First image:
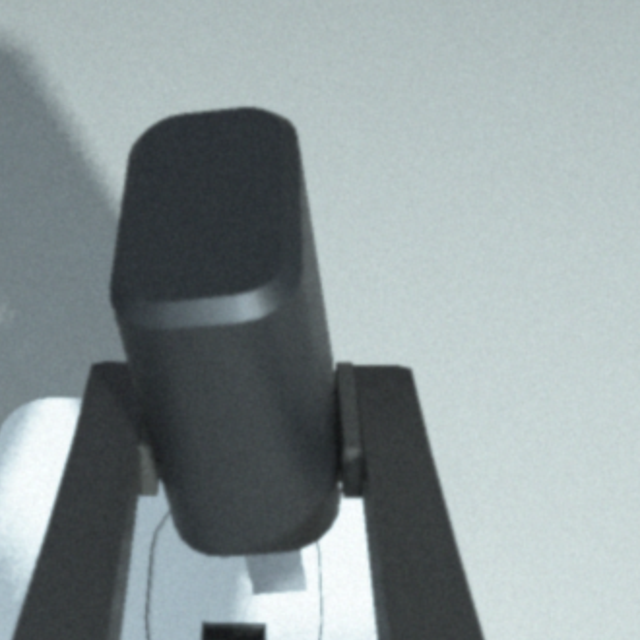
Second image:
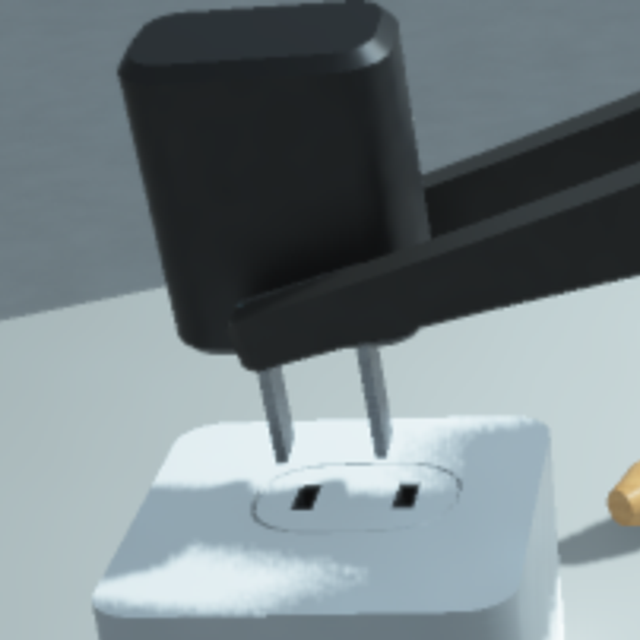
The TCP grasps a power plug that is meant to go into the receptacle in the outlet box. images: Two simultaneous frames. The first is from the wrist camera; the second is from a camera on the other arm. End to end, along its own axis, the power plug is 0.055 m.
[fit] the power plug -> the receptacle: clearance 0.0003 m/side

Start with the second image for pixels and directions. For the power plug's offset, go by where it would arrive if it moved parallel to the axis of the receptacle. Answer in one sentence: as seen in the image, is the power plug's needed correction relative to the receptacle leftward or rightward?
Its needed correction is rightward.
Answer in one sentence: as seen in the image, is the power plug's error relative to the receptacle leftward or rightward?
Its error is leftward.
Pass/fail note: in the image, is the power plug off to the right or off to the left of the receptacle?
Off to the left
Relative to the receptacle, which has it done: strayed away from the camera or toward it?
away
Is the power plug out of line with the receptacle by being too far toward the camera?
No
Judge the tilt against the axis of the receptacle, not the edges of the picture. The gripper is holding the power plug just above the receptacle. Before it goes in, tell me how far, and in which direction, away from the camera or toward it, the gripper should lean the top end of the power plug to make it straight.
8 degrees, away from the camera
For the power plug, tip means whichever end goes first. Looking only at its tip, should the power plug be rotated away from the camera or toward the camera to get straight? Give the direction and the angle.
Toward the camera, 8°
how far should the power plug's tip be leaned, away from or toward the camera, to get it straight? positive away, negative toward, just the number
-8°
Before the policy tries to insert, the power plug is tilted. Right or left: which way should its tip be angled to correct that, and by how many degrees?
Left, 3 degrees
